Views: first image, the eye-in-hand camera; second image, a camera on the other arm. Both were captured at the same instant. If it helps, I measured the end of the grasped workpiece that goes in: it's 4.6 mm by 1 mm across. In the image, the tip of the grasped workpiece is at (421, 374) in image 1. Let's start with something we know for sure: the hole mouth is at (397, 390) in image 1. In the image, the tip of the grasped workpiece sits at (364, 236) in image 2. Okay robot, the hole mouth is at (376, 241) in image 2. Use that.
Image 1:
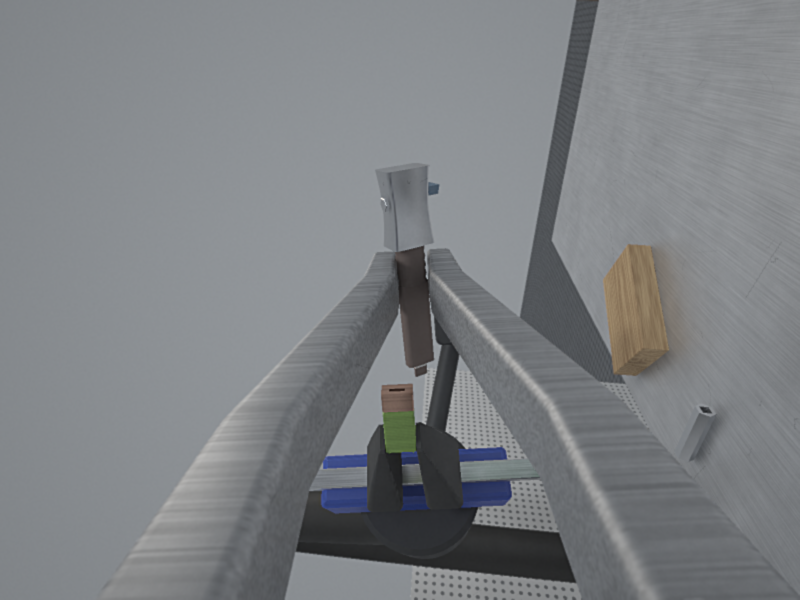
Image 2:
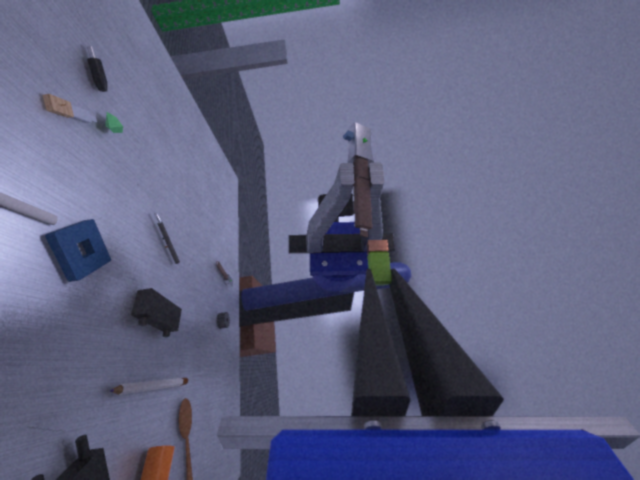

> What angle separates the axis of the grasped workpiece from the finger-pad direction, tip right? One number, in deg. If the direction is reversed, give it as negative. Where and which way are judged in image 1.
2

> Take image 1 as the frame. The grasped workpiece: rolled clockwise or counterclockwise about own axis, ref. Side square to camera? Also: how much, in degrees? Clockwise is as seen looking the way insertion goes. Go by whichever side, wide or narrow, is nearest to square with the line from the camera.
Can't tell exactly from this view: somewhere between 9° counterclockwise and 39° counterclockwise. I'd look again from closer, or from another side.

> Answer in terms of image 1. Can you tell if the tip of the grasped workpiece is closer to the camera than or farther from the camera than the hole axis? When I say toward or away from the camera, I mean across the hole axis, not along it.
farther

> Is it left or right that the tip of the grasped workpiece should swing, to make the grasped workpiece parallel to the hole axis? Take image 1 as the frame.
left

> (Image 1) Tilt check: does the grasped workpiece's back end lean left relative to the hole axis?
yes

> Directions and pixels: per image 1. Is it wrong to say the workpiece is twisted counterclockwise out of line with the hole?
No

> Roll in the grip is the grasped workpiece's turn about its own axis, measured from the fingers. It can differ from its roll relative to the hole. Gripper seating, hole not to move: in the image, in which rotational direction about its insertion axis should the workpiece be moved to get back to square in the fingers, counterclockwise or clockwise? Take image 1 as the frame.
Clockwise

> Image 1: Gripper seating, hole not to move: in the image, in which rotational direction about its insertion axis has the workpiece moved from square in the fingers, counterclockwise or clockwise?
Counterclockwise
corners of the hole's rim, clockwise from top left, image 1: (389, 389), (405, 388), (405, 391), (389, 391)
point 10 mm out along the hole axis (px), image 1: (395, 363)
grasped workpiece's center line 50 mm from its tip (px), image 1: (408, 233)
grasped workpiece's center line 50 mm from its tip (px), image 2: (360, 157)
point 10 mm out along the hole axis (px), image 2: (375, 225)
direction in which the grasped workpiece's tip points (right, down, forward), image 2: [-0.01, 0.94, -0.33]
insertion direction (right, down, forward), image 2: [0.03, 0.94, -0.33]
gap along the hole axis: 0.8 mm
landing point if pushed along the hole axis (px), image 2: (364, 237)
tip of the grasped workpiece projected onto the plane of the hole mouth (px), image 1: (421, 376)
